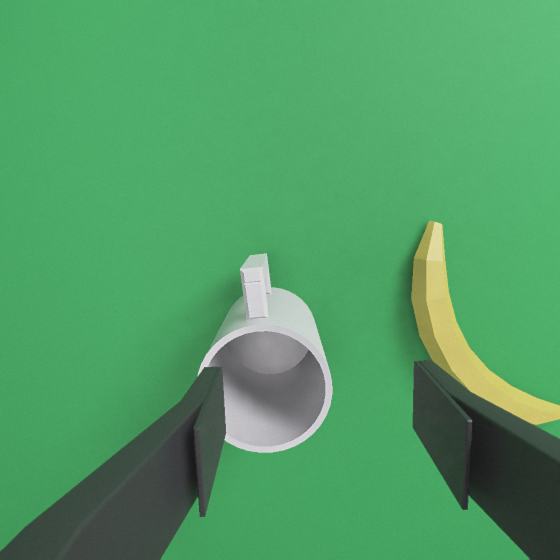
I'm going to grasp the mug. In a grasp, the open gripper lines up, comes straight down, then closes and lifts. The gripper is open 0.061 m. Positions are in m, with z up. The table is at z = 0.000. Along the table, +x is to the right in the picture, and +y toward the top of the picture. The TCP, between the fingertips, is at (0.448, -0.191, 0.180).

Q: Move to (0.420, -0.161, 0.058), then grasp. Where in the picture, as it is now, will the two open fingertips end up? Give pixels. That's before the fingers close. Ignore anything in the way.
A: (204, 261) and (305, 258)

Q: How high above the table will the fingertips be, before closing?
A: 0.058 m

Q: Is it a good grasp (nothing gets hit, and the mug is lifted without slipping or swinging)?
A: Yes.

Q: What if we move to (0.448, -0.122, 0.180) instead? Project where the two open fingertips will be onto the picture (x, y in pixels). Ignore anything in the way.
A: (219, 181) and (425, 174)

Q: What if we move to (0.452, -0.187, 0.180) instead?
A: (236, 389) and (425, 383)

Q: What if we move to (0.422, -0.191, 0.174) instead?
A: (152, 391) and (331, 385)

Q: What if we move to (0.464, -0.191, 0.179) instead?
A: (274, 398) and (461, 392)
